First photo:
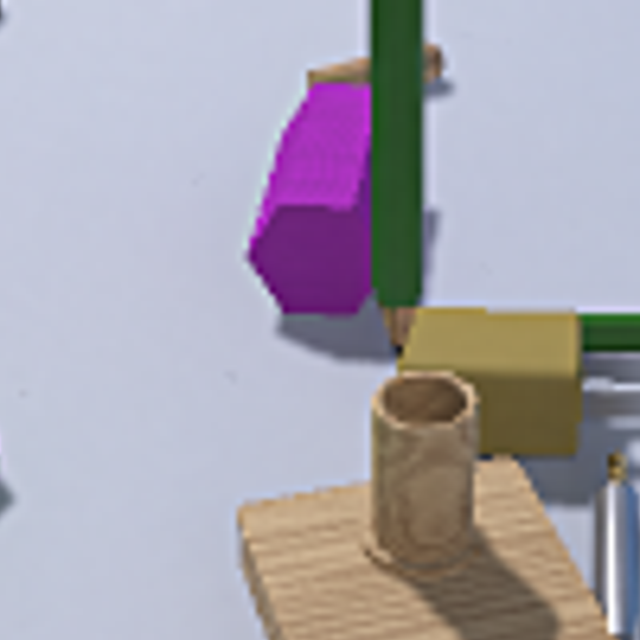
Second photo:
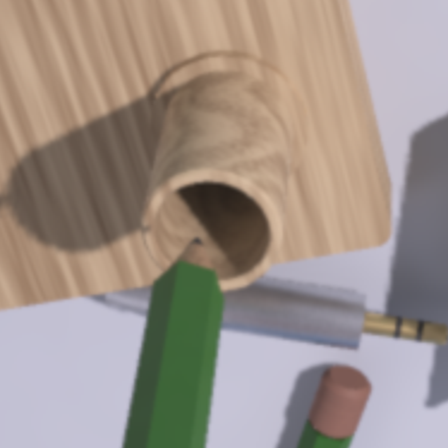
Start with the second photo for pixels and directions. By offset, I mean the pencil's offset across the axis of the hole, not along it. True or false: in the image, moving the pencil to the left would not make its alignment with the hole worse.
False
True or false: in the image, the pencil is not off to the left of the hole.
False
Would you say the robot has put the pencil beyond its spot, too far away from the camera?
No
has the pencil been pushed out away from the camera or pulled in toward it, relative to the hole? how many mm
pulled in toward the camera, 4 mm
